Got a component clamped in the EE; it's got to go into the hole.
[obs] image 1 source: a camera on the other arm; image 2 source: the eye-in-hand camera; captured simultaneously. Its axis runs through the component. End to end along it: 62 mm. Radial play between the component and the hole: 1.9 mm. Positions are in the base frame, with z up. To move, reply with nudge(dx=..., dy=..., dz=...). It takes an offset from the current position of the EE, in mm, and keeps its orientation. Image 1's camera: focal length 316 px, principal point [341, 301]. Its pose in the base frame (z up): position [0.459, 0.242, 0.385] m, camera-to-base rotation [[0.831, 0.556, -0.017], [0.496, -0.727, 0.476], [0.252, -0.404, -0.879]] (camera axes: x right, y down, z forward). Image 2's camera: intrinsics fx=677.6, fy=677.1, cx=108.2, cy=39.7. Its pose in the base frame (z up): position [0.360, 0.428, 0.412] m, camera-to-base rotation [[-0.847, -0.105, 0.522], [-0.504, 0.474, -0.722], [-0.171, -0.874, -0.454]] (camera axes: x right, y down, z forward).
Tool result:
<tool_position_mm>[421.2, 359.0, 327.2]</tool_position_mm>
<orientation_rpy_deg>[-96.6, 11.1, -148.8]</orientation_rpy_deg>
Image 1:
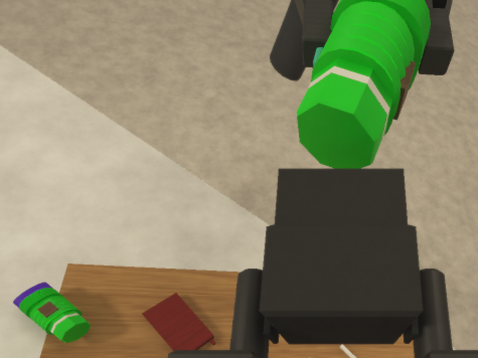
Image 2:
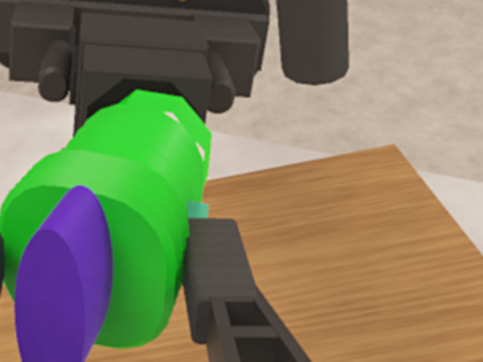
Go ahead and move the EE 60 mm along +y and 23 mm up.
nudge(dx=0.0, dy=60.0, dz=23.0)

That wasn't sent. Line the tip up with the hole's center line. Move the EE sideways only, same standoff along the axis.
nudge(dx=2.6, dy=2.5, dz=-6.1)
